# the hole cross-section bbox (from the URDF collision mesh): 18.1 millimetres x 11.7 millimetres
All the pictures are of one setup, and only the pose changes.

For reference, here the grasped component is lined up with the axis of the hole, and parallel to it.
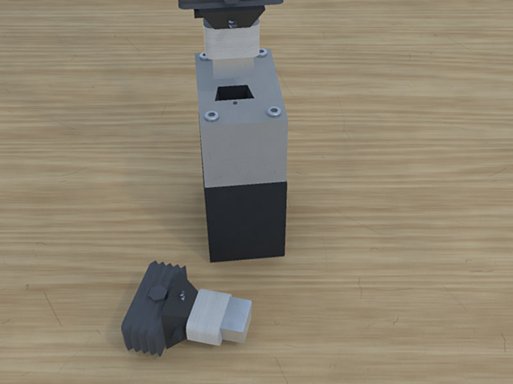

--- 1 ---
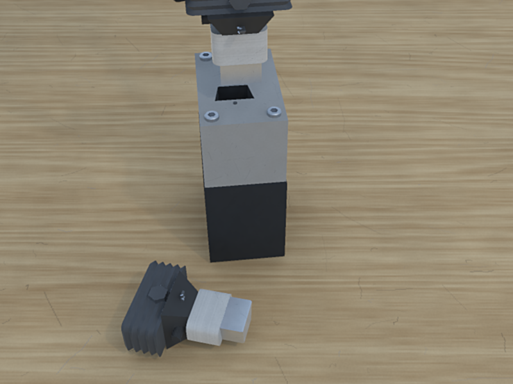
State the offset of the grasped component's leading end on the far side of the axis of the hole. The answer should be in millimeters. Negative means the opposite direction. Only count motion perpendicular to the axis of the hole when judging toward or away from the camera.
-4.6

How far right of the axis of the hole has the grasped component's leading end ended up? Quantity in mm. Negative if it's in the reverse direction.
3.1

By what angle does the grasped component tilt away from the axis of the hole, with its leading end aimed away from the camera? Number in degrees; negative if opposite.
0

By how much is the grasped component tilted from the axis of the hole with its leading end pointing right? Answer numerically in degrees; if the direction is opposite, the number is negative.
0

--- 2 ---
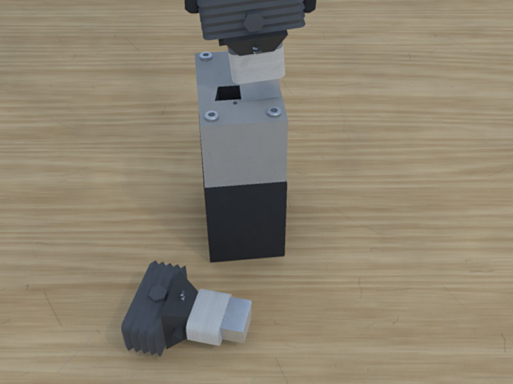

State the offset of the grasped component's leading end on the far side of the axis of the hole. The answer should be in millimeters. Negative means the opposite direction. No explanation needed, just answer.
-1.9

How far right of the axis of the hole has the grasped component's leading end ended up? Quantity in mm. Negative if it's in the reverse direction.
12.1

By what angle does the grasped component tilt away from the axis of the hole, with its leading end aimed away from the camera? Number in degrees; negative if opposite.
2

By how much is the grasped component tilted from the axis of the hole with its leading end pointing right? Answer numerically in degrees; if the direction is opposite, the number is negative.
5

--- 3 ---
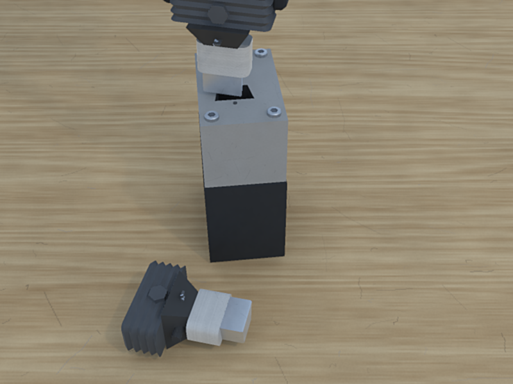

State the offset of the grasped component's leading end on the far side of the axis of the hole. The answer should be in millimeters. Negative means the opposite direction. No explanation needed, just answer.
1.2

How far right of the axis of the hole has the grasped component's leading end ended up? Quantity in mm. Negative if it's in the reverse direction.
-3.7

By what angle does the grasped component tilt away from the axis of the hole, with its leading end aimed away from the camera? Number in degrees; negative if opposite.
1

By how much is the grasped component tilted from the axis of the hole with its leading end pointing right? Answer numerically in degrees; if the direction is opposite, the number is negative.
-1

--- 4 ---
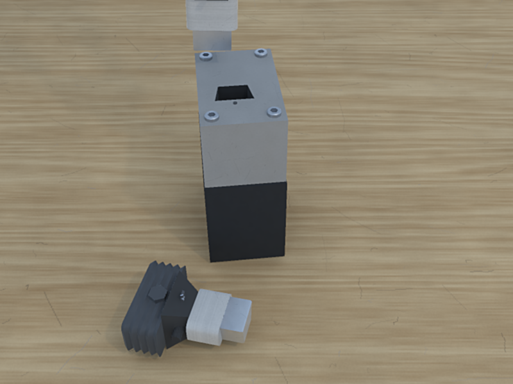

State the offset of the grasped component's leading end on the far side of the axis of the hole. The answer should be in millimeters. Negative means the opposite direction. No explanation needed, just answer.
24.7

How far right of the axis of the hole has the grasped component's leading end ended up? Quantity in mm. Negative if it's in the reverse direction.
-8.7

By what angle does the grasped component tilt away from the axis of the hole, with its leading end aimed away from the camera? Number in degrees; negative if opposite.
-4

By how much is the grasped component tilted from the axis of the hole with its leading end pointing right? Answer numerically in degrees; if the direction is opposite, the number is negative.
-2

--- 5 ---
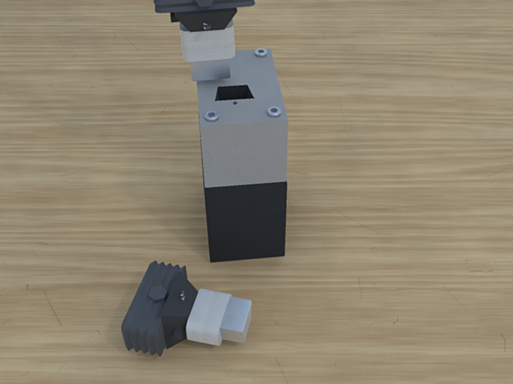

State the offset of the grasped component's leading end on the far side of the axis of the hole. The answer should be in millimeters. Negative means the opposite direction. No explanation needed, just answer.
10.3

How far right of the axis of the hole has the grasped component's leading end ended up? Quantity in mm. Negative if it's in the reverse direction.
-10.3

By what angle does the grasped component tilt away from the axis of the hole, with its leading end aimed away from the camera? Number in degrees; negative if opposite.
-3

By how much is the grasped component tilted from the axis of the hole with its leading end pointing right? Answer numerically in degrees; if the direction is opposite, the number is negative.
1

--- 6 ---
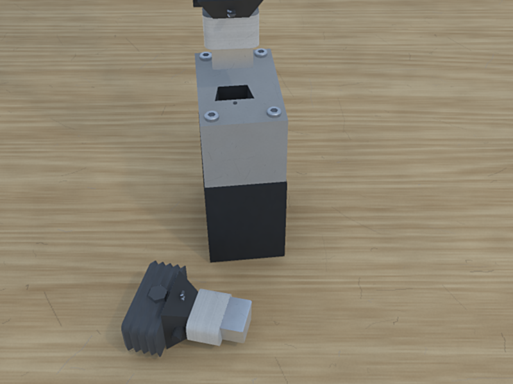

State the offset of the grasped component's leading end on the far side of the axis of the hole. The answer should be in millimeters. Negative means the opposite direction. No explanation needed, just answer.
0.0

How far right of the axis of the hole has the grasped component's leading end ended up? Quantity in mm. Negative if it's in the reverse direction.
-0.1

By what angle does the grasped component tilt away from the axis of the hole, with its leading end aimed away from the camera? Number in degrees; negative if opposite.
0

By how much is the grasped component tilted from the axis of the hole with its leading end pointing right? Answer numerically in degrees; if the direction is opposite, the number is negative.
0

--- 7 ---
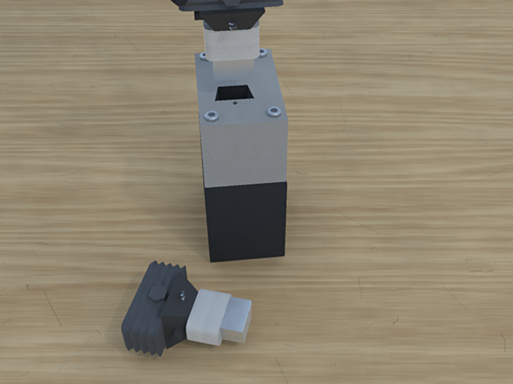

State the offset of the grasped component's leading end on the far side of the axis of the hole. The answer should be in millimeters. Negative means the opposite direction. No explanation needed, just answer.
-0.1

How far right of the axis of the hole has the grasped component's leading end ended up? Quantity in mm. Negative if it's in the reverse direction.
0.0

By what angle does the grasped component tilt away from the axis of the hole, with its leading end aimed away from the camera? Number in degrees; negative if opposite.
0

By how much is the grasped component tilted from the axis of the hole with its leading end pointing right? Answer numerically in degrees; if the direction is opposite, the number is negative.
0
